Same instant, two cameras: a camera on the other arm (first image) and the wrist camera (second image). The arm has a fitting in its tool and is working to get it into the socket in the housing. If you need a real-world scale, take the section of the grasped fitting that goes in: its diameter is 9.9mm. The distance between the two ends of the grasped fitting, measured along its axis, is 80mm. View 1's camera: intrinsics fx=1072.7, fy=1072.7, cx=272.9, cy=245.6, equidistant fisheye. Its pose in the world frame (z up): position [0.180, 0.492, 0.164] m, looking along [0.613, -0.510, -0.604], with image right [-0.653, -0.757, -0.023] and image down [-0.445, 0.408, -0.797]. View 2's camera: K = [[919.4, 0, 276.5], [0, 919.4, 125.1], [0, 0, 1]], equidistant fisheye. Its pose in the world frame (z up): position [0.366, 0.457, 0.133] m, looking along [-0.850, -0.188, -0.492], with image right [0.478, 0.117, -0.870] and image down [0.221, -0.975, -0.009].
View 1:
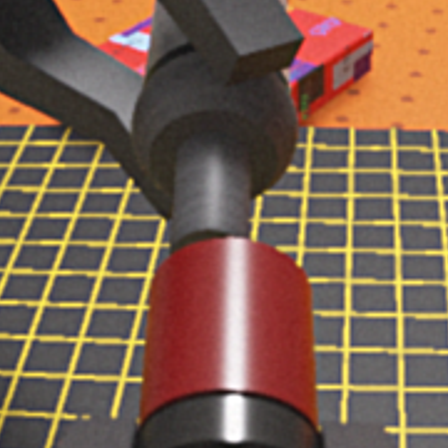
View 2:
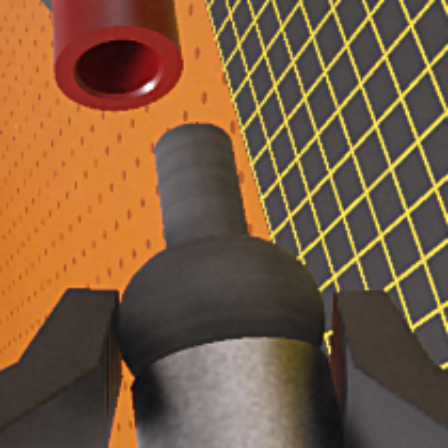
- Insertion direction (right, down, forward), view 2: [-0.17, -0.79, 0.59]
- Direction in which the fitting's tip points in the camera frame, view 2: [-0.17, -0.79, 0.59]
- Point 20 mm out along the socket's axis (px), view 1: [233, 174]
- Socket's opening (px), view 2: [118, 70]
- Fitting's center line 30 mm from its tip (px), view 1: [215, 107]
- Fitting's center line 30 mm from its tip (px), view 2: [228, 368]
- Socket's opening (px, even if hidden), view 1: [230, 296]
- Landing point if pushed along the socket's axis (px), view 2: [180, 63]

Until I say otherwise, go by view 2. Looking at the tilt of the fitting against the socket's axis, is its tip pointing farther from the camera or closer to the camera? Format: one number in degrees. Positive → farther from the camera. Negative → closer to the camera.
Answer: 0
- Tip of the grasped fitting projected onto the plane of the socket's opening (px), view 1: [206, 343]
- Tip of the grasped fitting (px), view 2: [192, 145]
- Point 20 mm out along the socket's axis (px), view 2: [130, 195]
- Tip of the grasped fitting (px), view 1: [209, 257]
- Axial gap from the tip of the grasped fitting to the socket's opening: 14 mm

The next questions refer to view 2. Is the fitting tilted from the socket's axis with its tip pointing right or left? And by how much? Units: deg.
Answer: 0 degrees

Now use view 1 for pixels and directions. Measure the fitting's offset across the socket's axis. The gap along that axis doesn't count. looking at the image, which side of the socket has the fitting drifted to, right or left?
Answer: left

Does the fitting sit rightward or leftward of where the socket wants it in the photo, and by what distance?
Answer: Leftward, 3 mm
